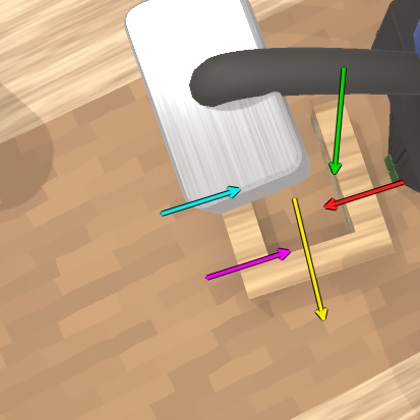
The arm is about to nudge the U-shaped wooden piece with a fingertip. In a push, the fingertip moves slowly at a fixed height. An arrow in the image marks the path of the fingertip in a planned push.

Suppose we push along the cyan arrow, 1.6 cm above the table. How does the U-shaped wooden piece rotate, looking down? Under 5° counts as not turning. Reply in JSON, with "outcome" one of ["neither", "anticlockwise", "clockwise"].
{"outcome": "clockwise"}

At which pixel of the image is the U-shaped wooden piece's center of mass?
[299, 213]

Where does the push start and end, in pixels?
From [162, 213] to [237, 189]
